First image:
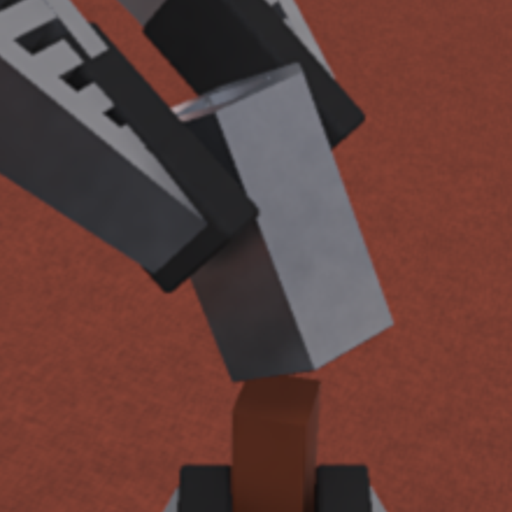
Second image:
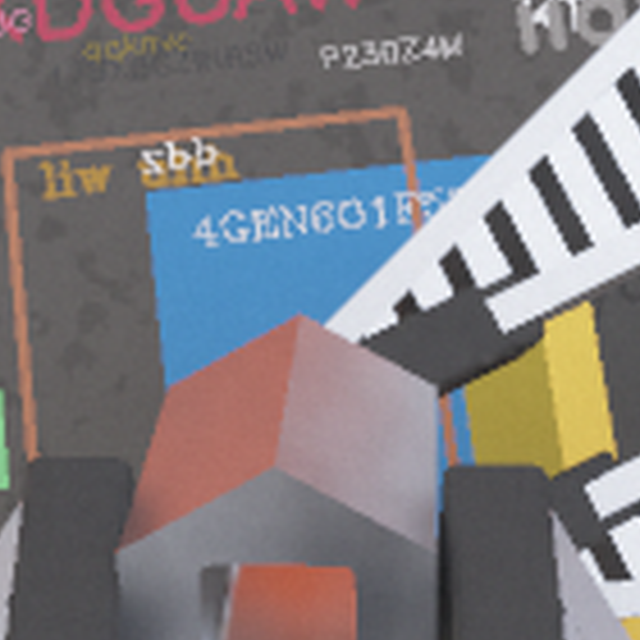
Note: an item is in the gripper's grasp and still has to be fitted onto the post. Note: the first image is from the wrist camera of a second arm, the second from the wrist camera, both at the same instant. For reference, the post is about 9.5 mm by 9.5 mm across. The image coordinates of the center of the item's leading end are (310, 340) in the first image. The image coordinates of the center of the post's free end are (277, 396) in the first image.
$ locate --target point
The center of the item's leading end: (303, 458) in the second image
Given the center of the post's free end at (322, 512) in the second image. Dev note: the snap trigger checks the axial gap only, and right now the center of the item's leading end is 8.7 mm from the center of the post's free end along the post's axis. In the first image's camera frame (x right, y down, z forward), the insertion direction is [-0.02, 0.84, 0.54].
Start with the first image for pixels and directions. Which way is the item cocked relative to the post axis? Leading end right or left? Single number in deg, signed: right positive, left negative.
22
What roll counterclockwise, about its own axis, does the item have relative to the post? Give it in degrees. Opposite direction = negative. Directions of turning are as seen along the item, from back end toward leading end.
-13
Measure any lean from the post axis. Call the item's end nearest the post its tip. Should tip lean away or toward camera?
away
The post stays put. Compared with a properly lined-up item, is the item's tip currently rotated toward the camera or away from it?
The tip is rotated 16° toward the camera.
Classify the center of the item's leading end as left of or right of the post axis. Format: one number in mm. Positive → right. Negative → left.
3.9
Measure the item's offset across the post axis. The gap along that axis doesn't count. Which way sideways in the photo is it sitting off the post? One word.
right
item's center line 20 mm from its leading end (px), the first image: (252, 187)
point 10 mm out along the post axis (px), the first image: (279, 330)
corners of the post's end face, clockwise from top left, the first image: (249, 369), (321, 380), (306, 426), (230, 413)
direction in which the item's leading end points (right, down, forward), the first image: [0.35, 0.90, 0.26]
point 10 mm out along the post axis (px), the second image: (326, 503)
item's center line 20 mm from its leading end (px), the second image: (288, 566)
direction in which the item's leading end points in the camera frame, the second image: [0.04, -0.23, 0.97]
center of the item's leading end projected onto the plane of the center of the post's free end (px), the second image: (301, 468)
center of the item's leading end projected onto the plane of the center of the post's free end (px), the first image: (308, 397)
